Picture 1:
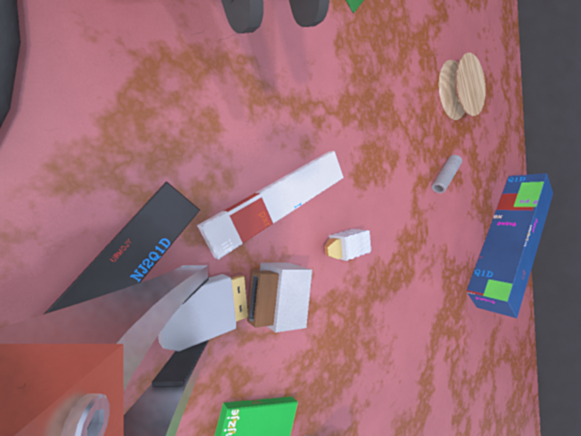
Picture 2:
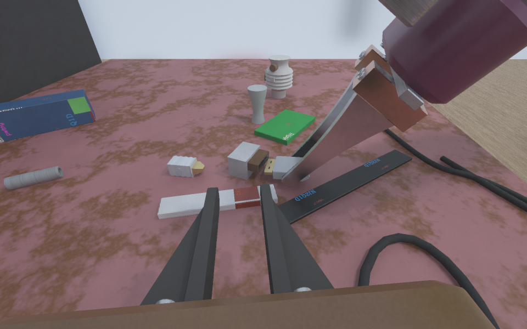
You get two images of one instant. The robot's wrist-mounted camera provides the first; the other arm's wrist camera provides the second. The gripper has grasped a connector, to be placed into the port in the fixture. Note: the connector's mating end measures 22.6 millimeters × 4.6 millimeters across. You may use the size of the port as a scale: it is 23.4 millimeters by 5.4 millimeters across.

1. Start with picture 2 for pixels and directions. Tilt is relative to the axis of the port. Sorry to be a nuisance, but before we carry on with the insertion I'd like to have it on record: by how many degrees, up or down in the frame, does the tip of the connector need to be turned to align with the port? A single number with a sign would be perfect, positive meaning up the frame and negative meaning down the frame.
+10°
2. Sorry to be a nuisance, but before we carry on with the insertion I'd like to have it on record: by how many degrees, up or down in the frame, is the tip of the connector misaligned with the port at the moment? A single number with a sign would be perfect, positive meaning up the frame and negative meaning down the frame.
-10°
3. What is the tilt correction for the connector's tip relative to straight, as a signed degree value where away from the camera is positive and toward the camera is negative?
+8°
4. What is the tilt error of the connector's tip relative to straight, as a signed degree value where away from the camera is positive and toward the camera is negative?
-8°
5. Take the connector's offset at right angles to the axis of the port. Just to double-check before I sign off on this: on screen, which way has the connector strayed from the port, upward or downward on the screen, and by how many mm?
Downward, 3.9 mm
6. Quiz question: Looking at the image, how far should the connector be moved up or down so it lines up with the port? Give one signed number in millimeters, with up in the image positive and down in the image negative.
+3.9 mm
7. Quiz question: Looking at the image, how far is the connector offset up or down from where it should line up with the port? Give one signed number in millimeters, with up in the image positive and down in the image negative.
-3.9 mm
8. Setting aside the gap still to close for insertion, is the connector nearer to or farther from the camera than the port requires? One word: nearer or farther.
farther
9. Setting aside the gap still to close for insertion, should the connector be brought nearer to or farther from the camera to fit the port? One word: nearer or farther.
nearer
